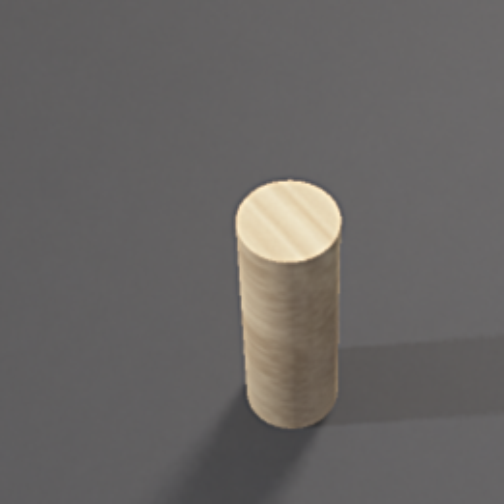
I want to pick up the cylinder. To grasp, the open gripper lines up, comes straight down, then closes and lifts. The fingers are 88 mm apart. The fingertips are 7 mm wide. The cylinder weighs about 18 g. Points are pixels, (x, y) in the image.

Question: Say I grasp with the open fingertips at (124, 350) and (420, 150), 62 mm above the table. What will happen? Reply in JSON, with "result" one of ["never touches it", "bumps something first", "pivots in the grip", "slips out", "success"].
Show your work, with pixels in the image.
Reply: Way in: clear.
The fingers overlap it by 8 mm from their tips.
Width at the pads: 22 mm
Once gripped, the pads press on it head-on.
Weight: about 18 g
Center of mass: (290, 311), 1 mm horizontally from the middle of where it's gripped
The pads can hold that.
Answer: {"result": "success"}
